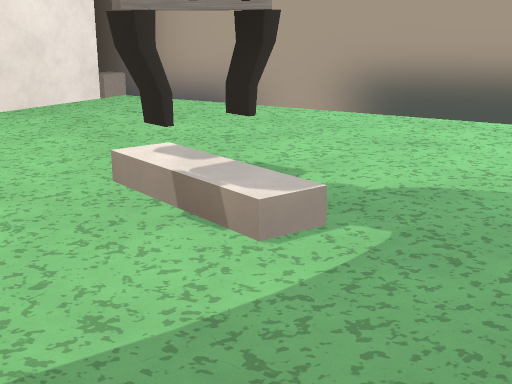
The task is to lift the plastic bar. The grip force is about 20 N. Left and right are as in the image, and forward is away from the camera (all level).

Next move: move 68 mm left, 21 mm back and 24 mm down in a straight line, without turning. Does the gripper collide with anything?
No
